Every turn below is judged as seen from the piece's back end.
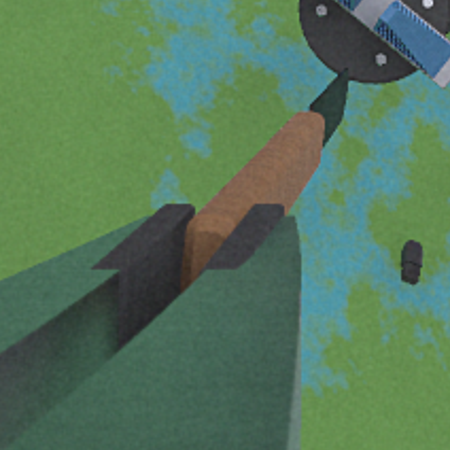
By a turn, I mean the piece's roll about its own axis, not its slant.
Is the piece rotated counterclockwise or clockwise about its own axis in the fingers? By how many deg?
Clockwise, 6.8°
